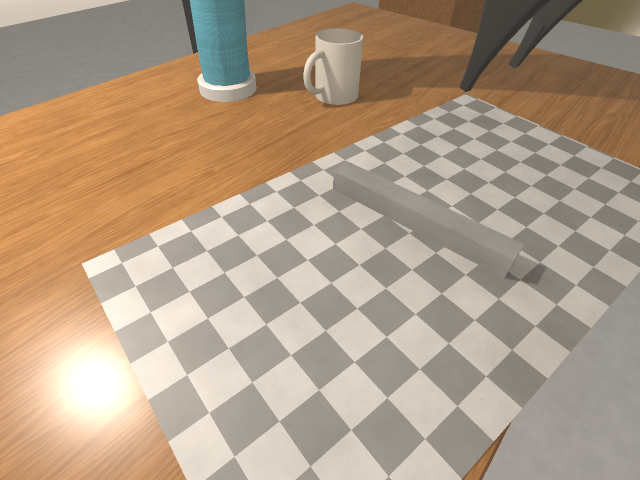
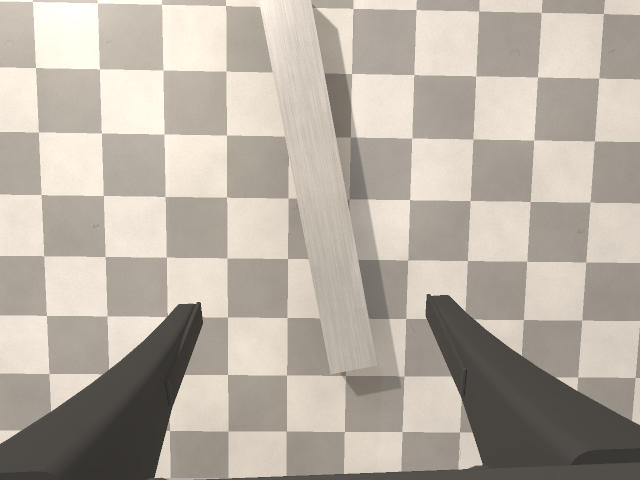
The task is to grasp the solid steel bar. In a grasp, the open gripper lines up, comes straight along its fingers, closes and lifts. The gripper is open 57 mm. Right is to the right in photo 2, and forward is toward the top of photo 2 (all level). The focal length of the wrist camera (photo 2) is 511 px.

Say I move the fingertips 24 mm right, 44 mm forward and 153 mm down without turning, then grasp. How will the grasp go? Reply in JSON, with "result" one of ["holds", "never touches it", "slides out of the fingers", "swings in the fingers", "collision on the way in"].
{"result": "collision on the way in"}
